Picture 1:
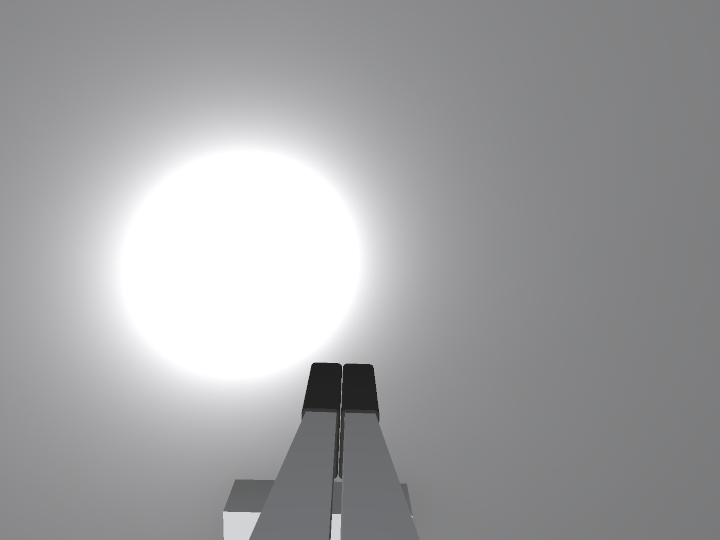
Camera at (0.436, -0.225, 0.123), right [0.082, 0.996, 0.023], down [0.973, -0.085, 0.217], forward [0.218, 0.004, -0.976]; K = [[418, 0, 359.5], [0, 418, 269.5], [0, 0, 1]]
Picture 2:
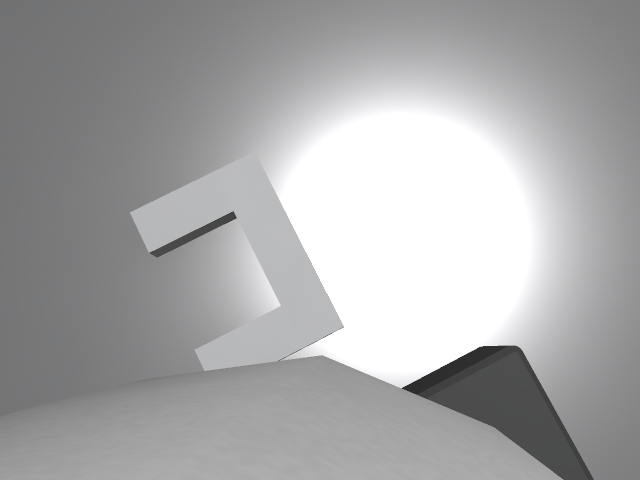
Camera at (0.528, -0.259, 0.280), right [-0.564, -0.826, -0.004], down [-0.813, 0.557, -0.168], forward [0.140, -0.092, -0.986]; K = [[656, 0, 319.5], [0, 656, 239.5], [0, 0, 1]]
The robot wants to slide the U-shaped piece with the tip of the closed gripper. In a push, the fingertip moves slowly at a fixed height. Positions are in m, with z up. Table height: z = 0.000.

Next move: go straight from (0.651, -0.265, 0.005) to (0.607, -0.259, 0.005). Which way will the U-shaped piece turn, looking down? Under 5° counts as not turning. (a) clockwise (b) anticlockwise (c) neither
c
